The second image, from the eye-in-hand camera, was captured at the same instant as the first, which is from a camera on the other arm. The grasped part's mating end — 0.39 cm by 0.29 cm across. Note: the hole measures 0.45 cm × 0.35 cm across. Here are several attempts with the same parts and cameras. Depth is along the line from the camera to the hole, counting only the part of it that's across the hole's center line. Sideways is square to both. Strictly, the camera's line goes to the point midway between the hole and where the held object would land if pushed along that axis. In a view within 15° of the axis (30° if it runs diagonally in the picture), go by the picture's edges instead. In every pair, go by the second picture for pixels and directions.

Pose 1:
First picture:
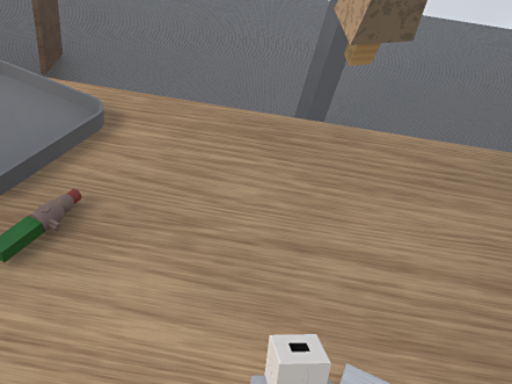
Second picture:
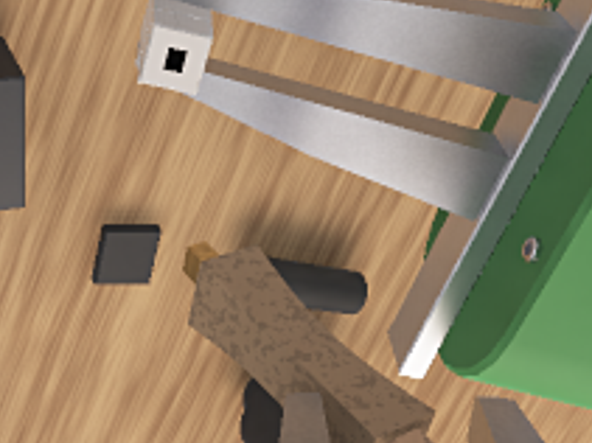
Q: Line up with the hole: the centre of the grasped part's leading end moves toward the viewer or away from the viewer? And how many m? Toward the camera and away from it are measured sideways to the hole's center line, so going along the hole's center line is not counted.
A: away, 0.0009 m
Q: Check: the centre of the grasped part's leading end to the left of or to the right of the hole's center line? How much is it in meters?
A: right, 0.0017 m
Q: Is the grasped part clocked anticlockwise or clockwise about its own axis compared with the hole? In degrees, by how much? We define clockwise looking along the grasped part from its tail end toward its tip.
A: anticlockwise, 7 deg
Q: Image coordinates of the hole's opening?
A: (175, 60)
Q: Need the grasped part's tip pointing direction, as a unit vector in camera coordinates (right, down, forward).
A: [-0.52, -0.50, 0.69]

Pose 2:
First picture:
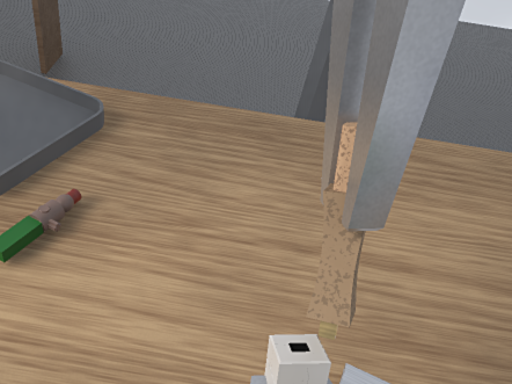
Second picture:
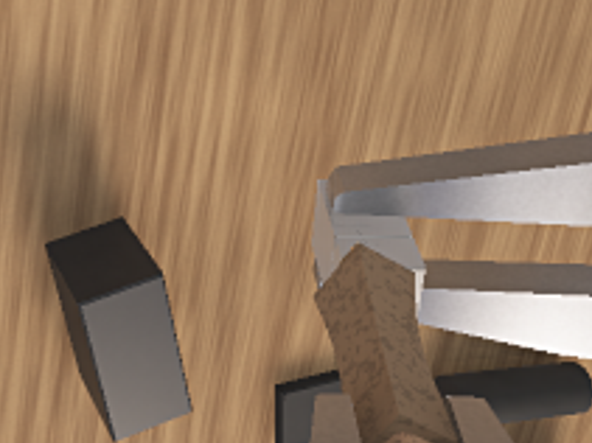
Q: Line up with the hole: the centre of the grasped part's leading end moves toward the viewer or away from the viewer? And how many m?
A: away, 0.0091 m
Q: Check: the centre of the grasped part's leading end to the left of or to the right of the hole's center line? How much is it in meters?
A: left, 0.0010 m
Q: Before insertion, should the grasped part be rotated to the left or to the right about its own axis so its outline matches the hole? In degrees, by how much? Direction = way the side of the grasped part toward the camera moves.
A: left, 30 deg
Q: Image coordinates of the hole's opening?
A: (380, 304)
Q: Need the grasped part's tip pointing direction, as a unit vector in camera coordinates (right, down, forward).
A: [0.06, -0.47, 0.88]

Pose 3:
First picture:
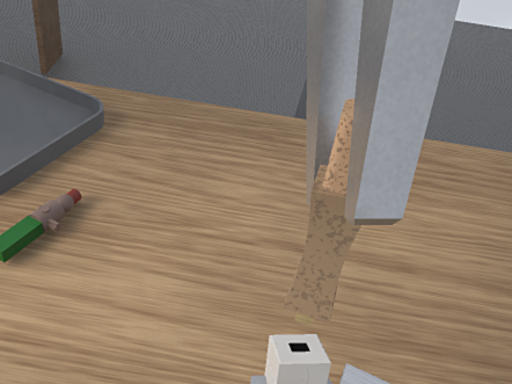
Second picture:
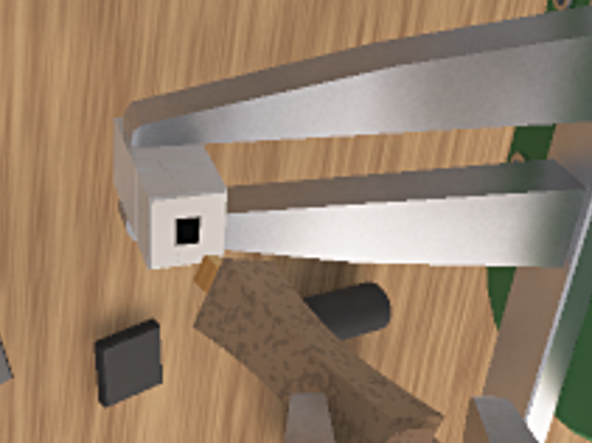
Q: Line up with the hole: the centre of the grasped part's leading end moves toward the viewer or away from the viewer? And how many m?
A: toward, 0.0001 m
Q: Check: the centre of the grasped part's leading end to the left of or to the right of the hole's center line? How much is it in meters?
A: right, 0.0002 m
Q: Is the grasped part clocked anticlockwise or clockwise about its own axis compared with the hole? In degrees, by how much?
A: clockwise, 24 deg
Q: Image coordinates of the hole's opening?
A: (187, 231)
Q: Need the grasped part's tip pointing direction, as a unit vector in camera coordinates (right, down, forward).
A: [-0.48, -0.44, 0.76]
